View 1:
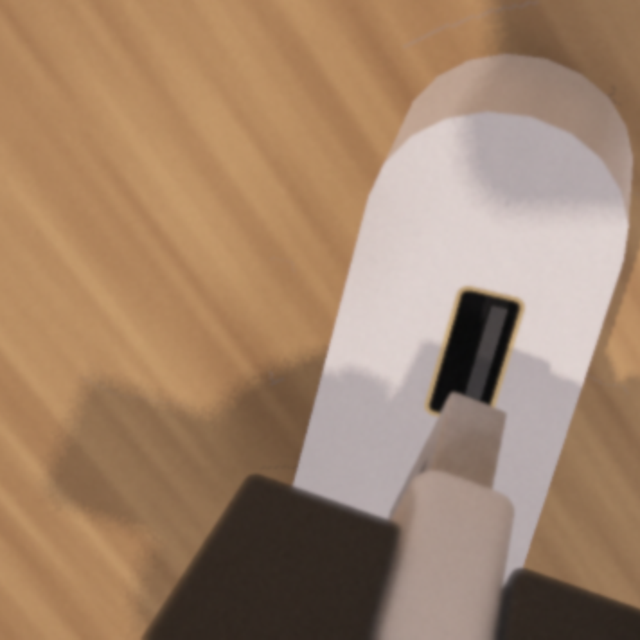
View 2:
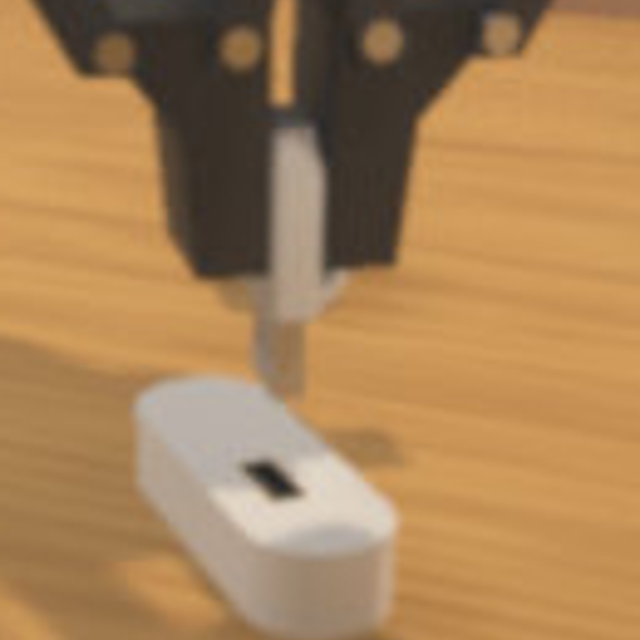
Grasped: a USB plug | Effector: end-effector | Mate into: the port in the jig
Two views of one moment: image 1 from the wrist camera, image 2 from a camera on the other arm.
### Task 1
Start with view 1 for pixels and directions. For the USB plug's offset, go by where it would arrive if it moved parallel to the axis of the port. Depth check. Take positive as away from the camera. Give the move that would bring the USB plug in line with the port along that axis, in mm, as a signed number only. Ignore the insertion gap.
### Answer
+1.1
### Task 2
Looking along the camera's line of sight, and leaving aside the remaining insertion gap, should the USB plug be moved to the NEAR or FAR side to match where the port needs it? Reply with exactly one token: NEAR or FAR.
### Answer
FAR
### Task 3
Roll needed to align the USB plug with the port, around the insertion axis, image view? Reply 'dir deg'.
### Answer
ccw 9.4
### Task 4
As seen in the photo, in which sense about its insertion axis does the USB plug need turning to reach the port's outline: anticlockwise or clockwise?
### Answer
anticlockwise
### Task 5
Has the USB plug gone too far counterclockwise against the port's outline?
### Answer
No
